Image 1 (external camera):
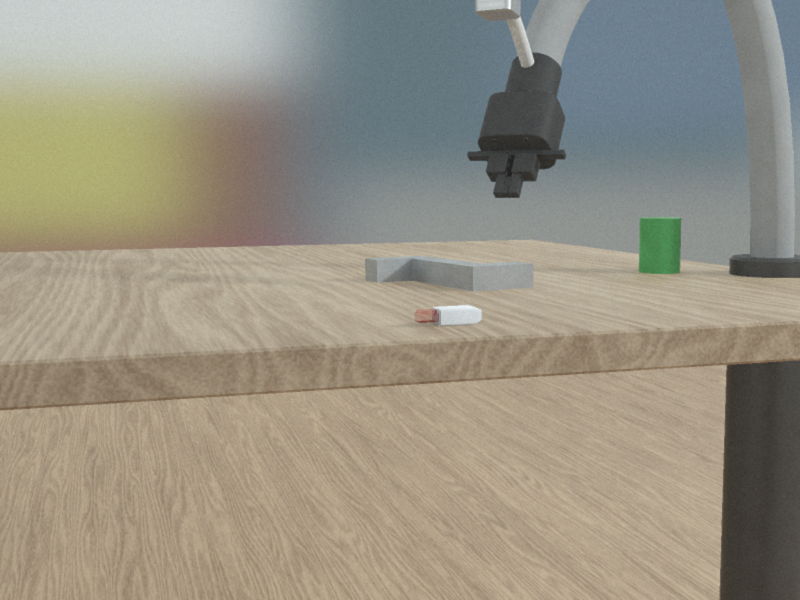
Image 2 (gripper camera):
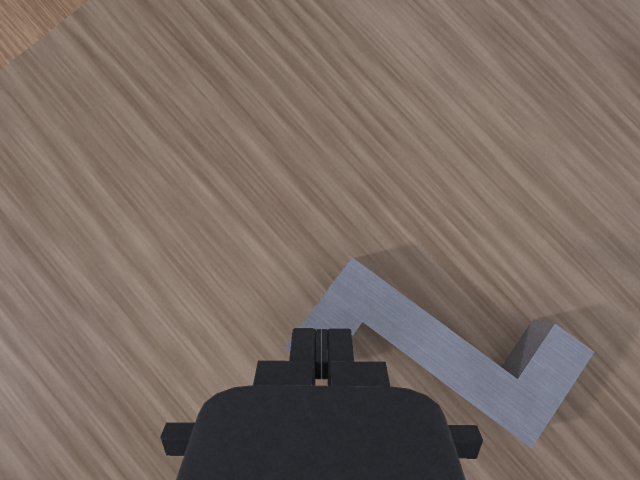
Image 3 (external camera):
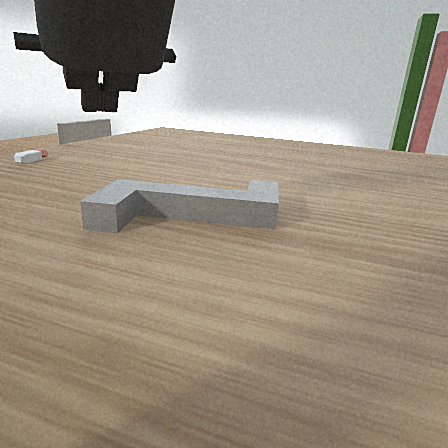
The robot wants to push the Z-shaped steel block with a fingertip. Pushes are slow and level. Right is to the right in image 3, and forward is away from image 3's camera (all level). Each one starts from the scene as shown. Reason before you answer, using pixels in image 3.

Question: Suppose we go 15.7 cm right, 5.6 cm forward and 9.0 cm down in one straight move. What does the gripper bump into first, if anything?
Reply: Path of the gripper's tip: (99, 107) to (278, 205)
Height above the table: 9.1 cm to 0.1 cm
After 13.7 cm, a finger hits the Z-shaped steel block at (248, 187).
Answer: The Z-shaped steel block

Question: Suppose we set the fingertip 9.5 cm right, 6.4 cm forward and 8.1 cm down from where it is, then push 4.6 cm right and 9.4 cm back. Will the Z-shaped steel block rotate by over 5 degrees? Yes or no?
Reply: Center of mass: (192, 203)
Path: (218, 191) to (275, 228)
Looking along the push, its line passes 4.1 cm left of the center of mass.
Pushing on the left turns it clockwise.
Answer: Yes

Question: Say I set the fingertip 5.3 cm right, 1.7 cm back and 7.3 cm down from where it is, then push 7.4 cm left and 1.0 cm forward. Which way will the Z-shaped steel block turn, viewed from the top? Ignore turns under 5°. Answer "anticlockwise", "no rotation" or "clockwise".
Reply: Center of mass: (192, 203)
Path: (165, 208) to (77, 199)
Looking along the push, its line passes 3.8 cm left of the center of mass.
Pushing on the left turns it clockwise.
Answer: clockwise

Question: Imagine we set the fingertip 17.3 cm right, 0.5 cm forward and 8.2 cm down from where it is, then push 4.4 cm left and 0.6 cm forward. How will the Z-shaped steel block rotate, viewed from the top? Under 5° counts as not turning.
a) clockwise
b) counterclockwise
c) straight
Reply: Center of mass: (192, 203)
Path: (306, 216) to (256, 211)
The line of the push goes through the center of mass.
That leaves almost no lever to turn it.
Answer: c

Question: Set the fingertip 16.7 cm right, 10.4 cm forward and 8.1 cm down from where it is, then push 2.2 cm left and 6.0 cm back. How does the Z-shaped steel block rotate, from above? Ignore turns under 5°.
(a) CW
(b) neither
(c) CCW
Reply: Center of mass: (192, 203)
Path: (282, 185) to (270, 200)
Looking along the push, its line passes 6.1 cm left of the center of mass.
Pushing on the left turns it clockwise.
Answer: a

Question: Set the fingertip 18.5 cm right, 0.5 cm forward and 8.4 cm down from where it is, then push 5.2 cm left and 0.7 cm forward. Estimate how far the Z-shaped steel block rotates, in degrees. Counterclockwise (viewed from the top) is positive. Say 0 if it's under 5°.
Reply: Center of mass: (192, 203)
Path: (319, 219) to (260, 213)
Looking along the push, its line passes 0.2 cm right of the center of mass.
That leaves almost no lever to turn it.
Answer: 0
